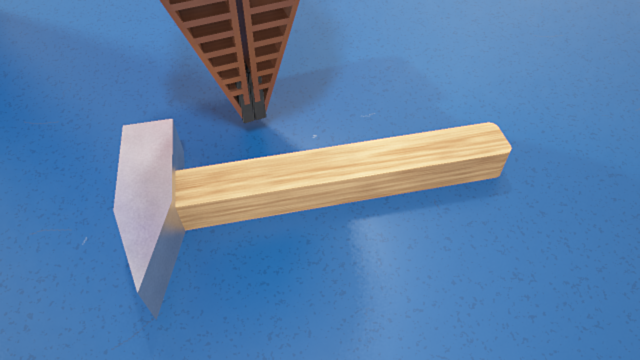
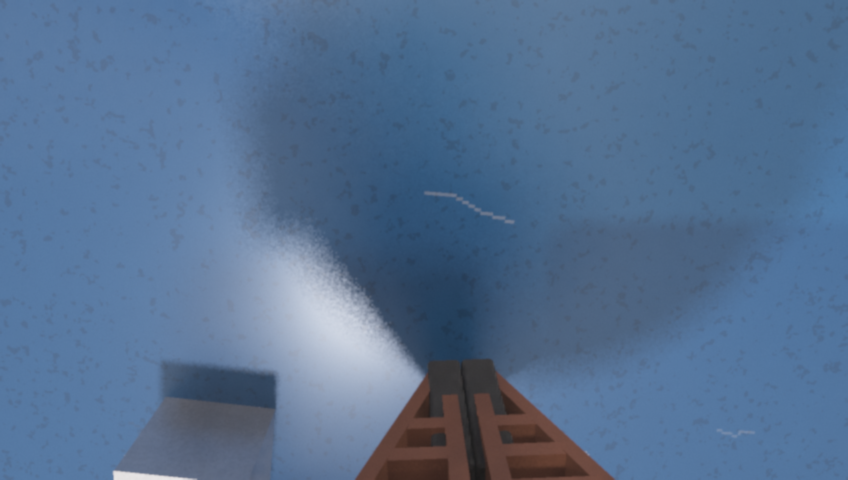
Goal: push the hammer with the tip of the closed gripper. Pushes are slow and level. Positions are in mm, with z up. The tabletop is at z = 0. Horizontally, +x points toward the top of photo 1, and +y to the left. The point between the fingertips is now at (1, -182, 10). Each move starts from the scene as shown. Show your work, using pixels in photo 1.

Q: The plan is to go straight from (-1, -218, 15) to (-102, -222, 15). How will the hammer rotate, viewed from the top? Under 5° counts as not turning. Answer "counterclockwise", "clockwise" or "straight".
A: Center of mass: (172, 193)
Path: (314, 104) to (324, 271)
Looking along the push, its line passes 68 mm left of the center of mass.
Pushing on the left turns it clockwise.
Answer: clockwise

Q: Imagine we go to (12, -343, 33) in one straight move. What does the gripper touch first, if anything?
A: Path of the gripper's tip: (250, 110) to (553, 59)
Height above the table: 10 mm to 33 mm
Nothing is in the way.
Answer: Nothing

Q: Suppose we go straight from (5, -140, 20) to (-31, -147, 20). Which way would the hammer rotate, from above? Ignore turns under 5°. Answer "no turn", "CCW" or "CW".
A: Center of mass: (172, 193)
Path: (171, 92) to (171, 139)
Looking along the push, its line passes 1 mm left of the center of mass.
That leaves almost no lever to turn it.
Answer: no turn
